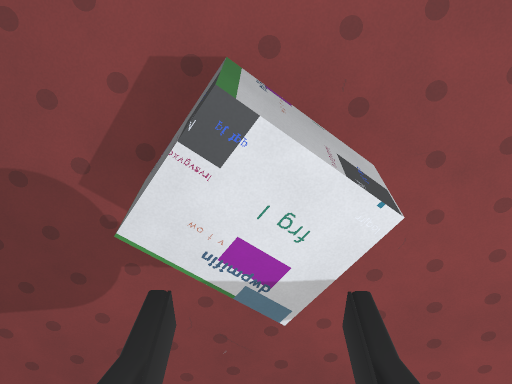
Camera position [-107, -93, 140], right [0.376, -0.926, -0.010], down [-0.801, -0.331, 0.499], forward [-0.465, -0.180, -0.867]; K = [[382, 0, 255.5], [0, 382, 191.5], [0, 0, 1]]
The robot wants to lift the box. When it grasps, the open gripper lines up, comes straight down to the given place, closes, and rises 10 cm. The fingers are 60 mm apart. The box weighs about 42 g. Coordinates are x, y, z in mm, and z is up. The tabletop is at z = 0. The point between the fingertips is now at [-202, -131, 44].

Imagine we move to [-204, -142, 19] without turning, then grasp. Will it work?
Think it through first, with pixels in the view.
Open fingertips: [208, 272] and [352, 273]
Their height above the table: 19 mm
Way in: clear.
The fingers overlap it by 19 mm from their tips.
They meet a corner or a slope.
That's too steep for friction to hold.
Answer: No
